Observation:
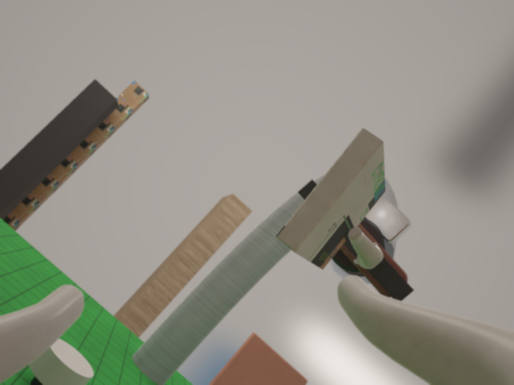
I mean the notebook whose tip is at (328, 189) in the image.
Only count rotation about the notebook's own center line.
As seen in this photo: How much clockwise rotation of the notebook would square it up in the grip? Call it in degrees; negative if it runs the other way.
+11
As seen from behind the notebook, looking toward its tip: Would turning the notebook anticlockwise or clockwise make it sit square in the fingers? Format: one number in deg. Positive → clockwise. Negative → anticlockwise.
-11
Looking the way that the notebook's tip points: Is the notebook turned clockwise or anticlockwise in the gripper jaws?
Clockwise
